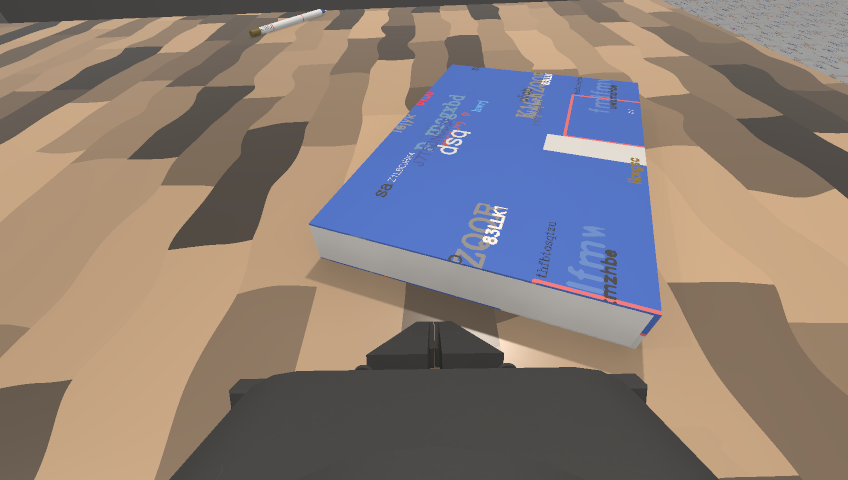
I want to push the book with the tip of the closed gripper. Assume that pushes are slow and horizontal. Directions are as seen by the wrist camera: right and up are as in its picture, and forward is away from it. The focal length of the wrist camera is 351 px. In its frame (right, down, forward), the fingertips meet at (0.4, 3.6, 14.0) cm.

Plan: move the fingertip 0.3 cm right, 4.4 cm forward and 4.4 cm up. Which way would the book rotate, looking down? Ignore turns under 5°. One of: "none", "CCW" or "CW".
CW

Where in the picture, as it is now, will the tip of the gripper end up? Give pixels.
(437, 225)
